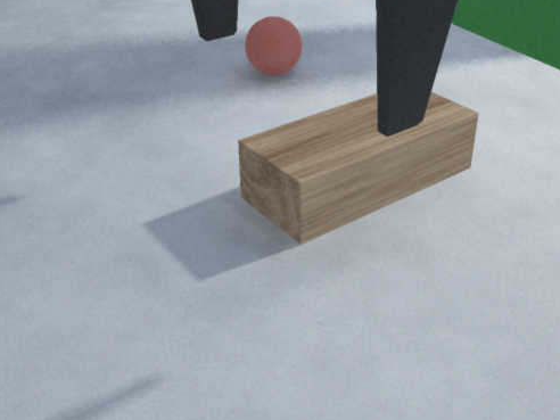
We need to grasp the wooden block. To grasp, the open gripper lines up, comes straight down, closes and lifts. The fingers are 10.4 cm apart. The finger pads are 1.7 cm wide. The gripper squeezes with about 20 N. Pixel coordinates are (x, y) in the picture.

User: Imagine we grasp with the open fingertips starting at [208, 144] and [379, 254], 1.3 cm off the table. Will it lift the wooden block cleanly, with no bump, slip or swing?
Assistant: Yes
